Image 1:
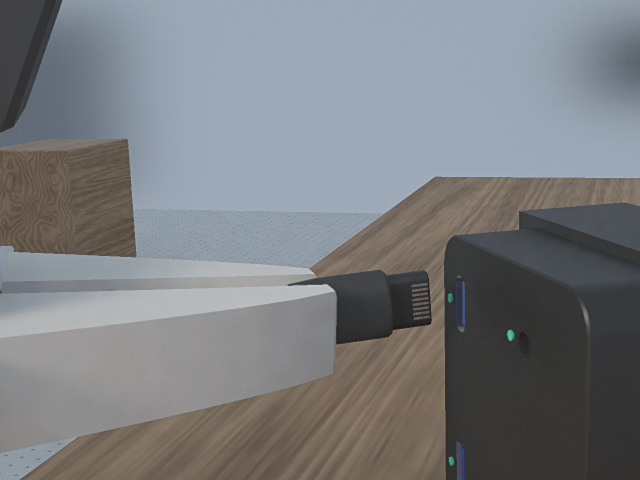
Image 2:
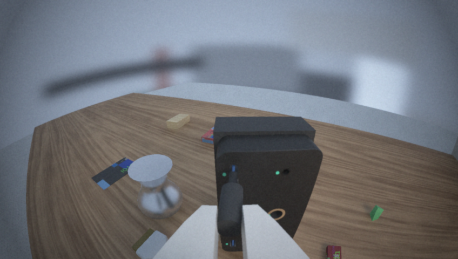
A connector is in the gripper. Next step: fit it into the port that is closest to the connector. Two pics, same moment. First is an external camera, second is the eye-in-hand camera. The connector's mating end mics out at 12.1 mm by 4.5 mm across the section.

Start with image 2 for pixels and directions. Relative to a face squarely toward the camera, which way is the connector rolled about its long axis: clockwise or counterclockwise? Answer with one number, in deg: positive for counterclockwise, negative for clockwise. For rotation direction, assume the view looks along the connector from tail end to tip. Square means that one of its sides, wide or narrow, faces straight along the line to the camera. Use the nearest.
4
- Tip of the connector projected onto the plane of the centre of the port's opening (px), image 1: [460, 294]
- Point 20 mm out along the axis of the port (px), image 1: [373, 313]
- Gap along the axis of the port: 0.0075 m
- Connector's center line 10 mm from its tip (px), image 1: [383, 303]
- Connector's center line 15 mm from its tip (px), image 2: [231, 201]
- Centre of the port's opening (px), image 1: [460, 303]
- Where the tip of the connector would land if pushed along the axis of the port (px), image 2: [233, 171]
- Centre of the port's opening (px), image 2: [233, 174]
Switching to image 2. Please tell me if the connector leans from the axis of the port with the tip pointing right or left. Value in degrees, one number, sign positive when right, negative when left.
5
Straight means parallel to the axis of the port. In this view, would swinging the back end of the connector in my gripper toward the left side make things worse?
Yes
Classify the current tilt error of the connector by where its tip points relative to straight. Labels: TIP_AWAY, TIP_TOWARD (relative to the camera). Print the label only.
TIP_TOWARD
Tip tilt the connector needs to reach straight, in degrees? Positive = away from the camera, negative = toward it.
+3°
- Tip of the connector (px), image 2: [233, 179]
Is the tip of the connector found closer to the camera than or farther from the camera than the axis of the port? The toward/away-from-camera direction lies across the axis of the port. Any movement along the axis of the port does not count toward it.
Closer
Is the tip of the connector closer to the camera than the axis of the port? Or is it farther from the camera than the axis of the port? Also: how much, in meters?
0.0022 m closer
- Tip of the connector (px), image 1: [427, 297]
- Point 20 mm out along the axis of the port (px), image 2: [234, 199]
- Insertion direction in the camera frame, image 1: [0.97, -0.08, 0.24]
